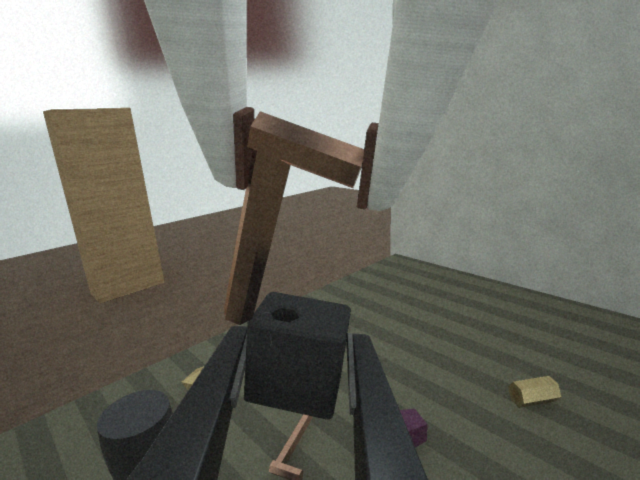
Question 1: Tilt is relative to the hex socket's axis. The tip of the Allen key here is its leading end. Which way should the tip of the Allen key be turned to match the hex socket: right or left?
Right

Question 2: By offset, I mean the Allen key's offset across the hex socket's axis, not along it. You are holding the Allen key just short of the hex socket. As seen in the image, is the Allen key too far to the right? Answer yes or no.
No

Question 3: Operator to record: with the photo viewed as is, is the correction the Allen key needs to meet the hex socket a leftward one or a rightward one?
Rightward

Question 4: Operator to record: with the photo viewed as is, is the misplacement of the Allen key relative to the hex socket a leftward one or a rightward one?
Leftward

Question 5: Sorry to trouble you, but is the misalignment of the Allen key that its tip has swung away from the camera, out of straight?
Yes

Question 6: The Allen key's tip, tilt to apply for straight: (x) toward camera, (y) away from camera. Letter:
x

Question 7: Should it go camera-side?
No.

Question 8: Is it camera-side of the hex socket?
Yes.

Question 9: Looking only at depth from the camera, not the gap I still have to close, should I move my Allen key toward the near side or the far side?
Toward the far side.
